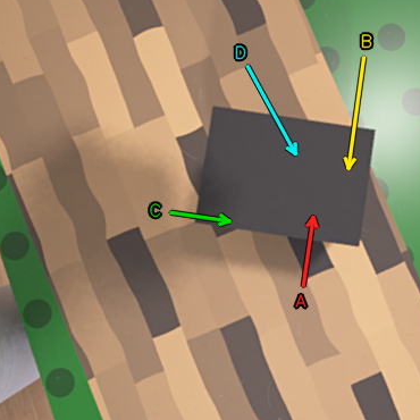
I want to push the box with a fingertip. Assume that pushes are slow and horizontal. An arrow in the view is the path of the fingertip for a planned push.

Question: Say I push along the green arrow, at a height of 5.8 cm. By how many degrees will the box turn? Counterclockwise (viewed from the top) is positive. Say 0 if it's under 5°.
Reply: 22
